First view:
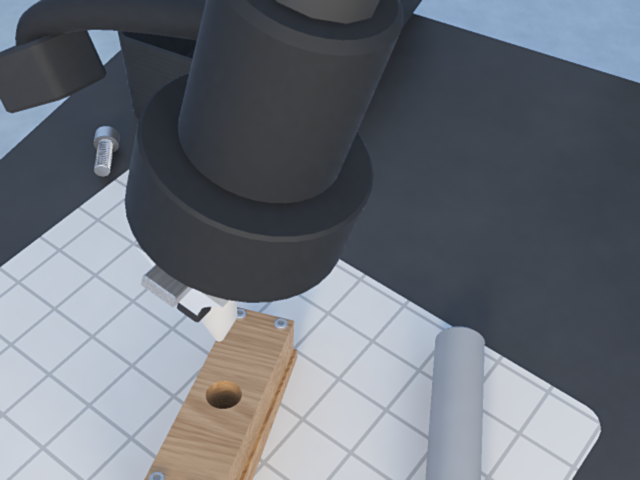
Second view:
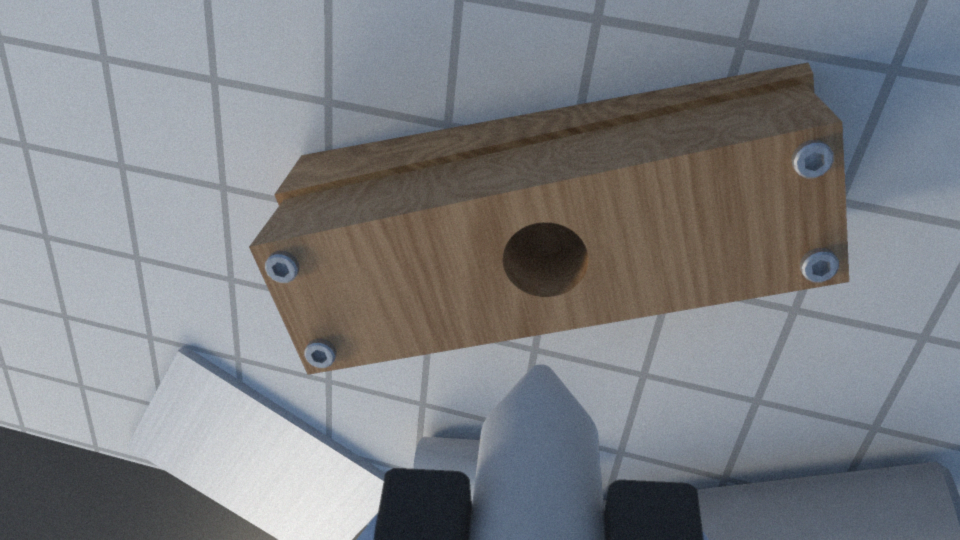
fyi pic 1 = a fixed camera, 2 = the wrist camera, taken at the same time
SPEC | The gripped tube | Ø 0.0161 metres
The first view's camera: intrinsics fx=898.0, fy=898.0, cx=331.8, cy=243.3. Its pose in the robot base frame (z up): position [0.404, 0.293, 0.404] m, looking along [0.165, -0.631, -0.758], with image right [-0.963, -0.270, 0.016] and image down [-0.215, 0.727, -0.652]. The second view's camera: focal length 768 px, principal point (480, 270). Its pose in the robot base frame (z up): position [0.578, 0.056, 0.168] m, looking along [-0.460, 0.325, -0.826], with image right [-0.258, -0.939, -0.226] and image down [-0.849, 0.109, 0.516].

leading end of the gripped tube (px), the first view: (219, 337)
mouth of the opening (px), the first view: (223, 394)
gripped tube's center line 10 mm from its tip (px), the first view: (218, 322)
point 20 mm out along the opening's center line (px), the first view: (222, 366)
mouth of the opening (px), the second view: (545, 260)
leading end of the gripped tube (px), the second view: (541, 374)
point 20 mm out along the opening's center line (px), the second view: (544, 315)
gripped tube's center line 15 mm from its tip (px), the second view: (539, 442)
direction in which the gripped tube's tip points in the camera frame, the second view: [0.08, -0.49, 0.87]
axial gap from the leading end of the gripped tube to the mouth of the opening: 38.4 mm
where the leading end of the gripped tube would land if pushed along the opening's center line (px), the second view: (544, 255)
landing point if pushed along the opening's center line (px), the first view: (221, 394)
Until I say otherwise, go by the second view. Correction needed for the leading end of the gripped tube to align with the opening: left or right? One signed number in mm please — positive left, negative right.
-0.2
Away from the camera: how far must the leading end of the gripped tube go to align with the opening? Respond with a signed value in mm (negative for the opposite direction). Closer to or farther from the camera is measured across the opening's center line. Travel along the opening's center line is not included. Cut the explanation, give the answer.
1.1
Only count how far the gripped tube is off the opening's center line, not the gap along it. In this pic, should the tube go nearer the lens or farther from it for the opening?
Farther
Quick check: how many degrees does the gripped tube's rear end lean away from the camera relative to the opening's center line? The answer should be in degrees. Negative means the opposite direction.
0
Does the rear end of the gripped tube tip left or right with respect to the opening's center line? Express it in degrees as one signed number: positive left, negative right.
0
